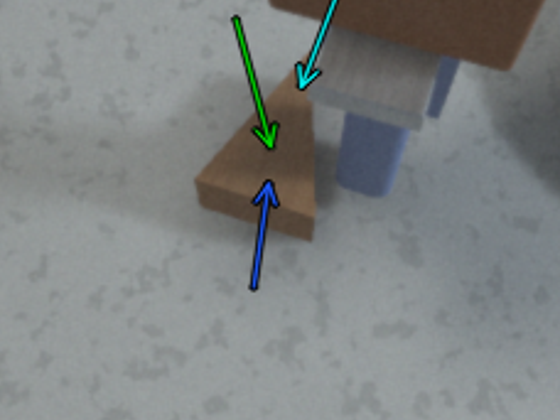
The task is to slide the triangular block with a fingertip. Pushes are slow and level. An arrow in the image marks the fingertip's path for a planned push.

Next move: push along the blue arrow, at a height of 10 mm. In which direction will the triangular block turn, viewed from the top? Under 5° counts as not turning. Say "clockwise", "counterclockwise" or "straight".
straight
